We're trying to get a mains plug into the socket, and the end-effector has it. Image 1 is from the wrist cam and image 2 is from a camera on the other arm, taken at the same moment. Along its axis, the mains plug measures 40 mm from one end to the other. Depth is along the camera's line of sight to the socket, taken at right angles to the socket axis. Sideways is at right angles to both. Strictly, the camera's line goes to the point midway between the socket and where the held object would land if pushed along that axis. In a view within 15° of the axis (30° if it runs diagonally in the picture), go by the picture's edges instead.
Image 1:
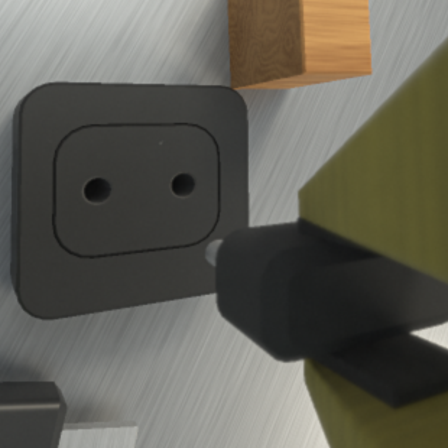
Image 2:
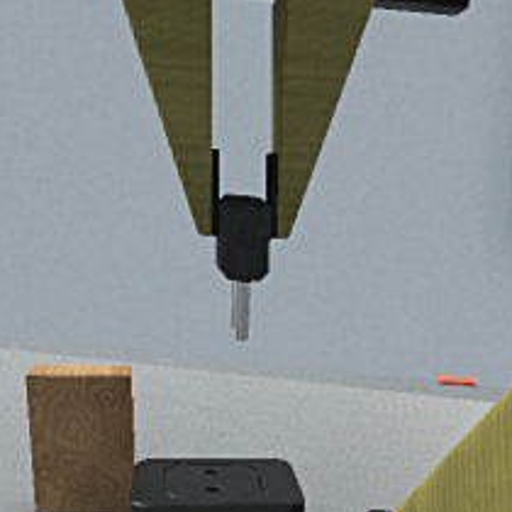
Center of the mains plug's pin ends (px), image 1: (267, 244)
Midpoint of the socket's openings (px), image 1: (142, 187)
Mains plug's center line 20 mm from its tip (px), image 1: (314, 264)
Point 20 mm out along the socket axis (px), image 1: (164, 193)
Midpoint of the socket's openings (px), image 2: (212, 479)
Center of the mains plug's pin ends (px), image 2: (239, 334)
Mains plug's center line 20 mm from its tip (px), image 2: (241, 267)
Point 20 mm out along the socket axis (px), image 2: (211, 416)
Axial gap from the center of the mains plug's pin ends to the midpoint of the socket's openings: 4.32 cm
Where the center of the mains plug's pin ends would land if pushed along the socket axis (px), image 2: (238, 468)
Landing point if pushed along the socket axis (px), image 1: (196, 221)

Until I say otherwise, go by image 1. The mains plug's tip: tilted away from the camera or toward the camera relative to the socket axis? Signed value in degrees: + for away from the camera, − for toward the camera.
0.8

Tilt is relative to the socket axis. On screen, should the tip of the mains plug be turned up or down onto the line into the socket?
down

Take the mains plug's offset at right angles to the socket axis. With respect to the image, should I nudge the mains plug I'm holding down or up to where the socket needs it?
up

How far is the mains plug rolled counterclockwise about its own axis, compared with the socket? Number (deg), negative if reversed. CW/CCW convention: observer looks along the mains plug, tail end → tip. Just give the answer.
1.1

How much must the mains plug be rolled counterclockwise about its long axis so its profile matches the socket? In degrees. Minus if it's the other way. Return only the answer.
-1.1

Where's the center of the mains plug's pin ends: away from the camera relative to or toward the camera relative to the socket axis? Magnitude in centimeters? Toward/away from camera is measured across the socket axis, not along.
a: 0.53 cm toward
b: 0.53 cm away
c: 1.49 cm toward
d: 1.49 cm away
d

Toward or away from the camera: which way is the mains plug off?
Away from the camera

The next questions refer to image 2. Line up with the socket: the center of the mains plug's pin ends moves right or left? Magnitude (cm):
0.84 cm left

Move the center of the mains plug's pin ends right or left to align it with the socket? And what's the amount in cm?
0.84 cm left
